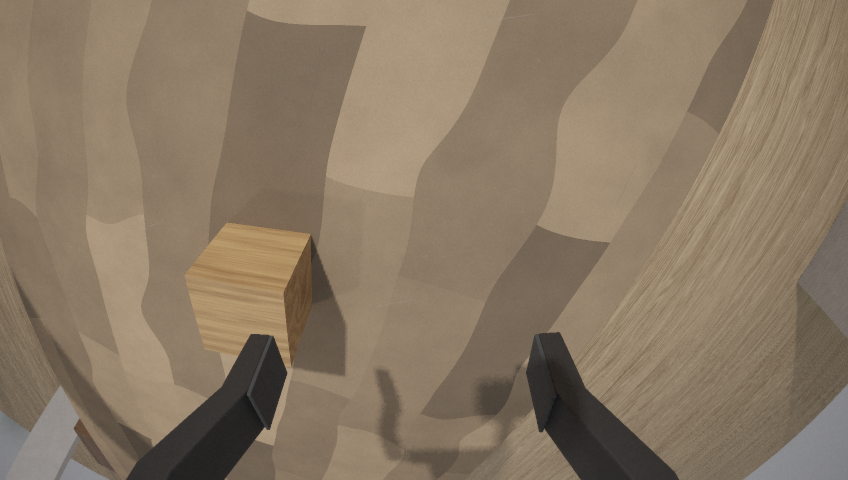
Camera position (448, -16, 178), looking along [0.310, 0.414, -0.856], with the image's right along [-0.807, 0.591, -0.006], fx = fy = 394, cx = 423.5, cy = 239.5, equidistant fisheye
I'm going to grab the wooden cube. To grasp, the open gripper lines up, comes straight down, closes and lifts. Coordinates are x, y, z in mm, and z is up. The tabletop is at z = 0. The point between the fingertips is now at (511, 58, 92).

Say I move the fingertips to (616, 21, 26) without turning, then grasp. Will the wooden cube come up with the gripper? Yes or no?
No

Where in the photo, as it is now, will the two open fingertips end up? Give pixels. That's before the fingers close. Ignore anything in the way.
(164, 293) and (288, 297)
